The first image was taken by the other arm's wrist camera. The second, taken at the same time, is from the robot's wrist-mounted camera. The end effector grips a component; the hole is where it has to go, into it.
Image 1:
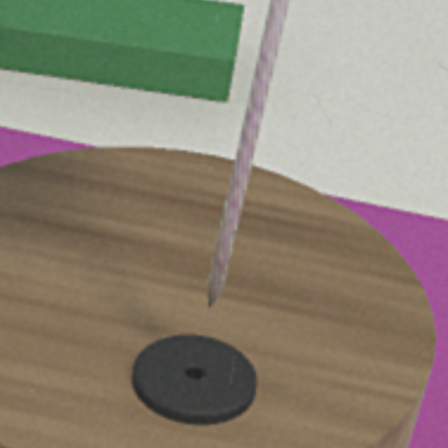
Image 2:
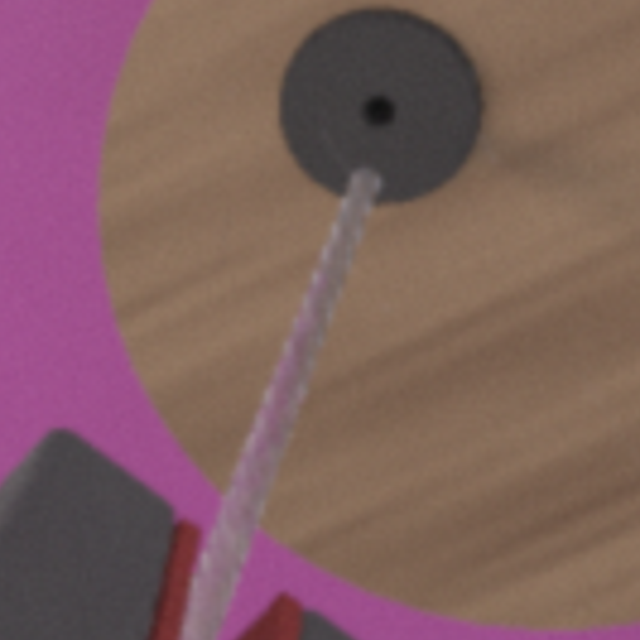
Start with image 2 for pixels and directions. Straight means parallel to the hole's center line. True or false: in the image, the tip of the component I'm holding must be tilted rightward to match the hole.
False
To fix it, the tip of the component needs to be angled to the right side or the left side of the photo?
It needs to be angled to the left side.
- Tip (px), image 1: x=210, y=306
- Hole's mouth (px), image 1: x=195, y=371
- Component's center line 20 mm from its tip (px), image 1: x=242, y=167
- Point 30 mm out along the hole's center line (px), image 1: x=231, y=159
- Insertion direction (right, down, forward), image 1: [-0.07, 0.66, 0.75]
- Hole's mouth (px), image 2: x=379, y=112
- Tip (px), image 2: x=370, y=168
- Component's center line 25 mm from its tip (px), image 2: x=315, y=313
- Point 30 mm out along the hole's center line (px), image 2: x=351, y=279
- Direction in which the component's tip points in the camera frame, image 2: [0.07, -0.25, 0.96]
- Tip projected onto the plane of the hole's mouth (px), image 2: x=378, y=121
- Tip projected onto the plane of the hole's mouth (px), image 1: x=199, y=369
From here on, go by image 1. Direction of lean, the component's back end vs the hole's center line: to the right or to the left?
Right
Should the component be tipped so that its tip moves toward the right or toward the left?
Its tip should move toward the right.
